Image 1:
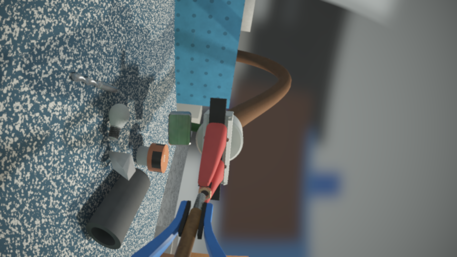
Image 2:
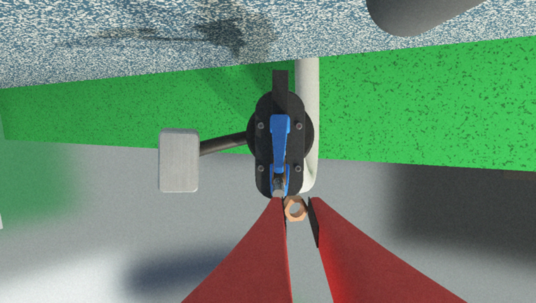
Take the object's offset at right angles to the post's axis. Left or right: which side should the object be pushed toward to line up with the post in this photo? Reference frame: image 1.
left

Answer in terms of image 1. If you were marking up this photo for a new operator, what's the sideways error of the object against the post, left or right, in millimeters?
Right, 1.7 mm

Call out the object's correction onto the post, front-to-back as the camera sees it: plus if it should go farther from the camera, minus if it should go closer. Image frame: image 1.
-6.1 mm

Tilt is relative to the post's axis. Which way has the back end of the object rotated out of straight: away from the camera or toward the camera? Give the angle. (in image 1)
Away from the camera, 17°

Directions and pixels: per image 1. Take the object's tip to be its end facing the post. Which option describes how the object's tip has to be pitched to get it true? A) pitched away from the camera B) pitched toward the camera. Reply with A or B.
A

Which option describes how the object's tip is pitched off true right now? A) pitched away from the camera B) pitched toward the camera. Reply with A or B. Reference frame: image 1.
B
